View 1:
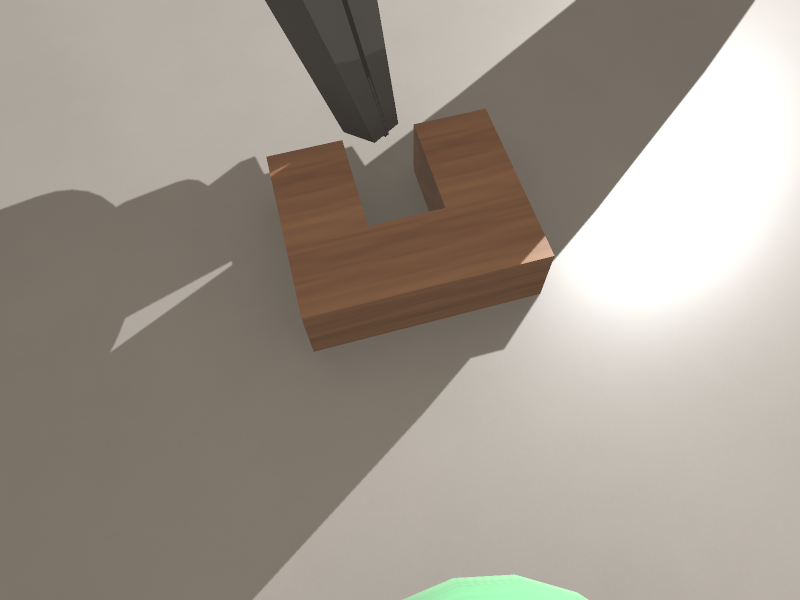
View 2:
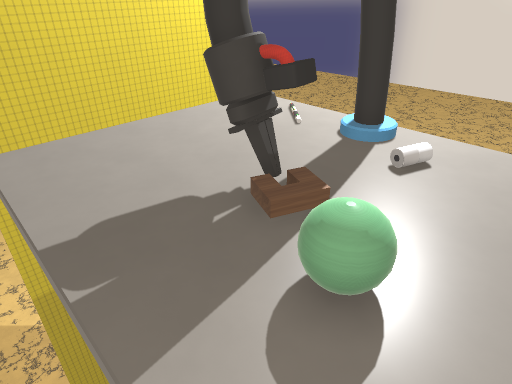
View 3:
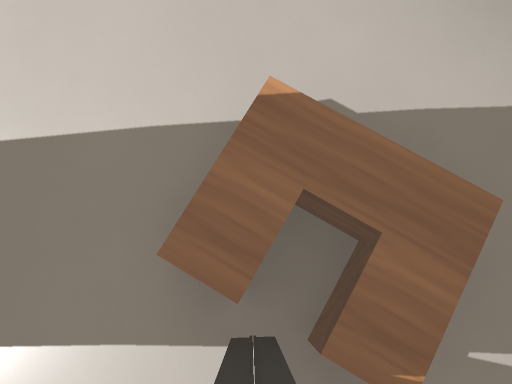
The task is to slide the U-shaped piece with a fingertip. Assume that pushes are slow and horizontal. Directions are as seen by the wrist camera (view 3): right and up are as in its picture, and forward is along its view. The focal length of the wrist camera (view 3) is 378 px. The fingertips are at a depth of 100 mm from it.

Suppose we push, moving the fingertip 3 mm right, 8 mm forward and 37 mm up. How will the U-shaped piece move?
It slides, and turns clockwise by about 20° (seen from above).

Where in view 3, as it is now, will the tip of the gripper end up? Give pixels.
(263, 221)

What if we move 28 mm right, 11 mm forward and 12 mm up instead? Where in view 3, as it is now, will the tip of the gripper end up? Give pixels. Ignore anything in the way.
(348, 305)

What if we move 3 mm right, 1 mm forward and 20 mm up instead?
(263, 288)
